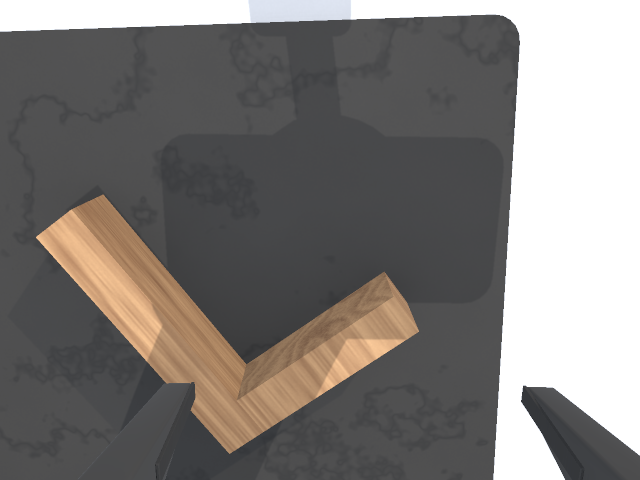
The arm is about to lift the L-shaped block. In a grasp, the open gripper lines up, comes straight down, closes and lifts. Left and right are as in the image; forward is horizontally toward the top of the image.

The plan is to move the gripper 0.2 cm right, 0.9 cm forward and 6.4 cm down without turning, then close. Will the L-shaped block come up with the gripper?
No
